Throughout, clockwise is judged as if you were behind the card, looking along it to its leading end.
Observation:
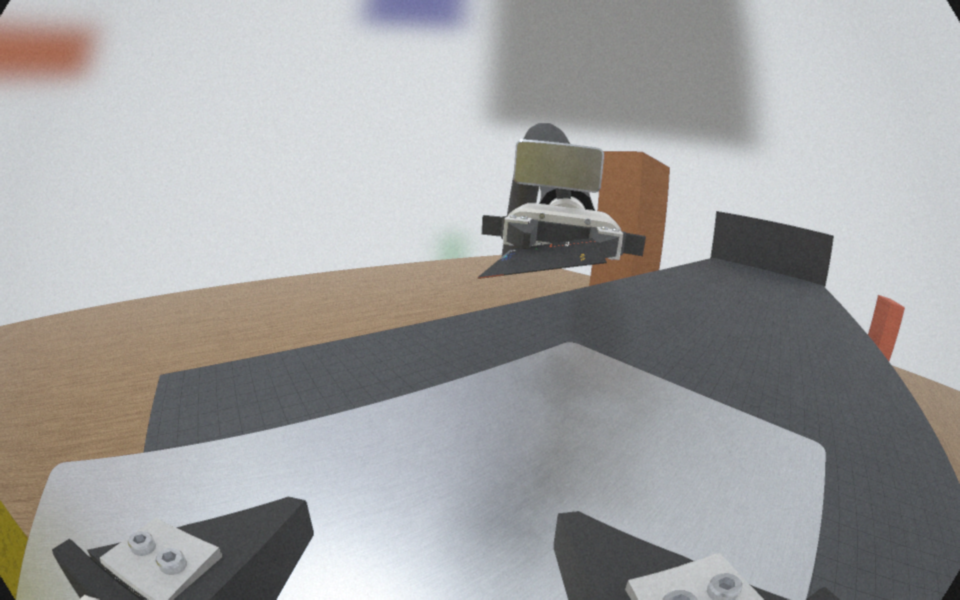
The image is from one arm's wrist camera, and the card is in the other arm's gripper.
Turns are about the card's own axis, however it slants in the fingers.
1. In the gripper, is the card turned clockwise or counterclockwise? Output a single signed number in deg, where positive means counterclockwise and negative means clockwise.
-15.1
